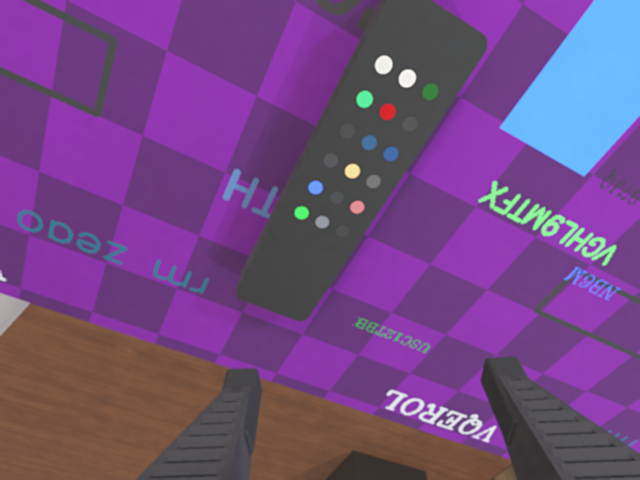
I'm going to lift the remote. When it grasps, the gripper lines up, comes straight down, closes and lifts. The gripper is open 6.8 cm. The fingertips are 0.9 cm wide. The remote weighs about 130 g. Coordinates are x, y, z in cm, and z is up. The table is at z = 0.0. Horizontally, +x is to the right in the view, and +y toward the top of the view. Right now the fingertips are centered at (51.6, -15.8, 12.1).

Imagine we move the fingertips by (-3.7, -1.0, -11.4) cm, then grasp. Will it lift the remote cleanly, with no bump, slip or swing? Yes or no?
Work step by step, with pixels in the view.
Open fingertips: (219, 225) and (340, 219)
Their height above the table: 0.7 cm
Way in: a finger hits the remote at (342, 236).
Answer: No

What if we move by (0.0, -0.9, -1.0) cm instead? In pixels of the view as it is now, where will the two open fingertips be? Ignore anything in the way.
(265, 372) and (466, 363)

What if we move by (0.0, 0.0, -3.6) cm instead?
(271, 302) and (449, 294)

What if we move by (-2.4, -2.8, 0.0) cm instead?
(197, 434) and (394, 426)

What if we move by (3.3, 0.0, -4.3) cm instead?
(355, 291) and (527, 283)
